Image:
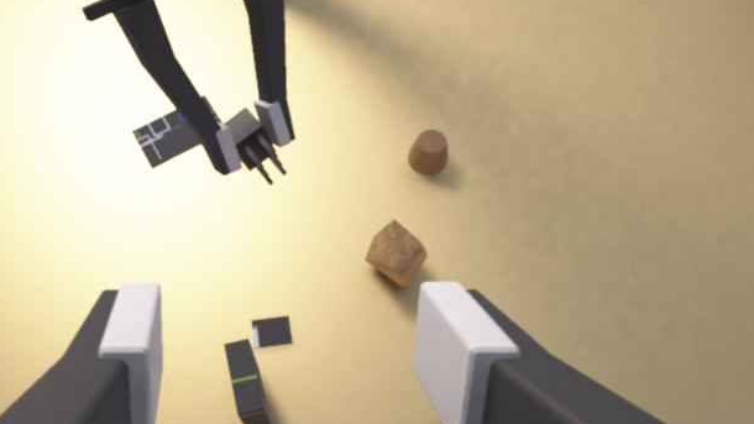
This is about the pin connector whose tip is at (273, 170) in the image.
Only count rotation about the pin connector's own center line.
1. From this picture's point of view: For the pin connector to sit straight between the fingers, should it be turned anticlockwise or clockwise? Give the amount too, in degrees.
clockwise, 16°
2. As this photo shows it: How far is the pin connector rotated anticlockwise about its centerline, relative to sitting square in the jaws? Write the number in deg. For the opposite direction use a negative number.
+16
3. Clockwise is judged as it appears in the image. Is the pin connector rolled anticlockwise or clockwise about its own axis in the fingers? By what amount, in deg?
anticlockwise, 16°
